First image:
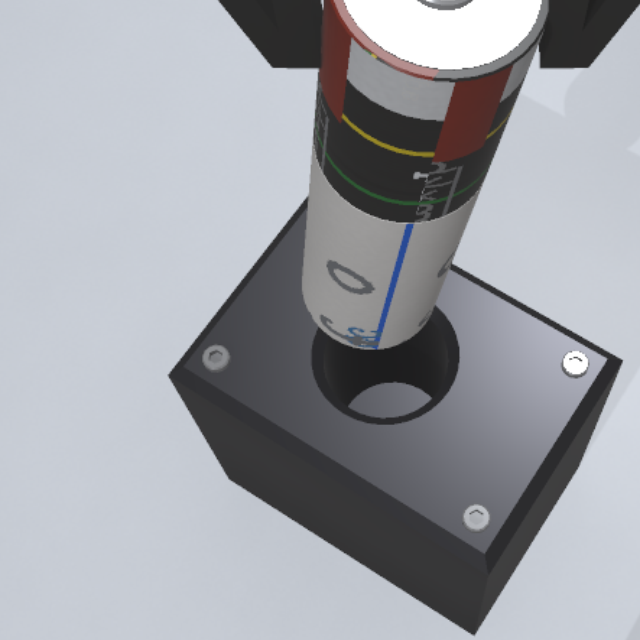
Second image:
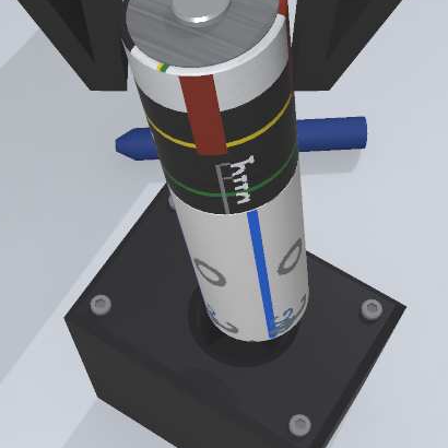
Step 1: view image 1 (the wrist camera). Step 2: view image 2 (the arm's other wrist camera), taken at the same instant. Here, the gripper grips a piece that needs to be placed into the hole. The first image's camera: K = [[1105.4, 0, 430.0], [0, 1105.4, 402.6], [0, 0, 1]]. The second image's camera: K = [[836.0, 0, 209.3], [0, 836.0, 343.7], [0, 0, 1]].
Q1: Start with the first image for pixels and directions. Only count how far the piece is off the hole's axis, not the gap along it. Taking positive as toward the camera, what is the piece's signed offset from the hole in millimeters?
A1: -3.3 mm
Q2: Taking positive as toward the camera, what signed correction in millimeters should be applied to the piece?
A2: +3.3 mm
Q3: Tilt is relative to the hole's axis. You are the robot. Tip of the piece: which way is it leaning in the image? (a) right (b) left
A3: b
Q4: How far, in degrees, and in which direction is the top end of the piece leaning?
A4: 8° to the right
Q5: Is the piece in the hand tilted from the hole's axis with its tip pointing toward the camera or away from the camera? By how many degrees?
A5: 5 degrees away
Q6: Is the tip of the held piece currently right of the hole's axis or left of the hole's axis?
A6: left
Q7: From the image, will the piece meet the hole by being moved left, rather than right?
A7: No
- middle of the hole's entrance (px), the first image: [385, 354]
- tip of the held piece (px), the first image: [369, 286]
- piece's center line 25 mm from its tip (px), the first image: [388, 203]
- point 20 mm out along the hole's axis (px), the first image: [379, 294]
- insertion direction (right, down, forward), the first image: [0.00, 0.35, 0.94]
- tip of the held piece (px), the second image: [256, 295]
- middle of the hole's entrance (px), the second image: [244, 314]
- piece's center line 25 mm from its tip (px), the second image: [241, 216]
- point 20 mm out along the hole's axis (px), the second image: [248, 269]
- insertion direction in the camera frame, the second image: [0.00, 0.35, 0.94]
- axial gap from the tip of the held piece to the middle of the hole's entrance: 0.0160 m
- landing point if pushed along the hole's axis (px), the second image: [252, 329]
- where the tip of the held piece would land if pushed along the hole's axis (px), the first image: [375, 335]
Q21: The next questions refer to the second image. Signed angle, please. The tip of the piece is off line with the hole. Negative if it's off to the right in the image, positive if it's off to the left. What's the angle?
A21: -9°
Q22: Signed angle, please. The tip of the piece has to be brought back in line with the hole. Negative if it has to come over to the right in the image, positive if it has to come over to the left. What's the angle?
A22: 9°
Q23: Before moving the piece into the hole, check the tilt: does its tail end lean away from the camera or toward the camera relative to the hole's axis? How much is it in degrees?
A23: 3 degrees away
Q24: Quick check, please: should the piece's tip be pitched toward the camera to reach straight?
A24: No
